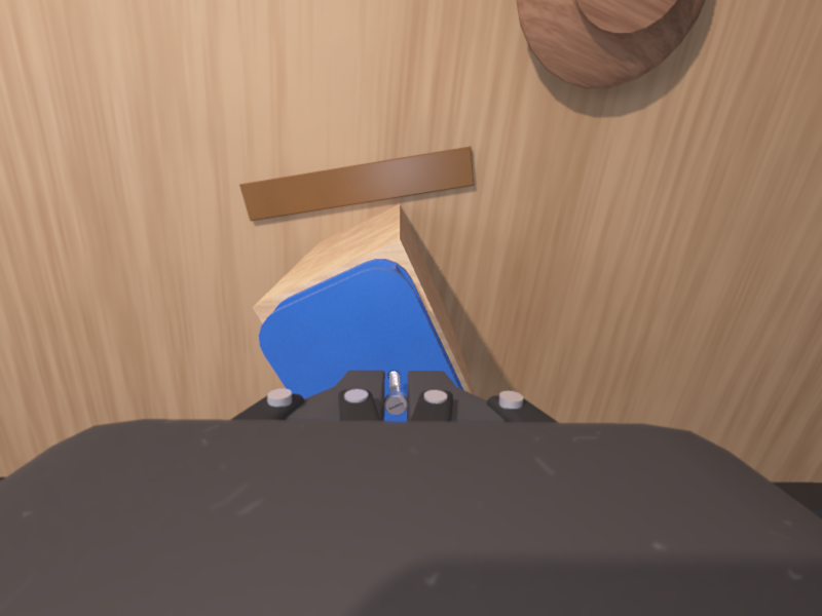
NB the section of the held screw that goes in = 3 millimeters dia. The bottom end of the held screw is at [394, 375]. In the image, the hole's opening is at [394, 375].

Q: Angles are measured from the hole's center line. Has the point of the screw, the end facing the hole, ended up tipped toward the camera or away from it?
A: Away from it
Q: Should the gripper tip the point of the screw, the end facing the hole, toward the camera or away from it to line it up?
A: Toward the camera
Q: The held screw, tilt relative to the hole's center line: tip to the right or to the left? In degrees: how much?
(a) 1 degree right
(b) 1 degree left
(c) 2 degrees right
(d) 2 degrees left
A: d
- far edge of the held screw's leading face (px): [394, 380]
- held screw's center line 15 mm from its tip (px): [395, 403]
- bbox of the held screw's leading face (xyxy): [389, 370, 399, 380]
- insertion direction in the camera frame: [-0.01, -0.36, 0.93]
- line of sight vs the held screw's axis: 27 degrees
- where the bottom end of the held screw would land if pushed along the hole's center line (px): [394, 368]
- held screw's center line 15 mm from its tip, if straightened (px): [393, 406]
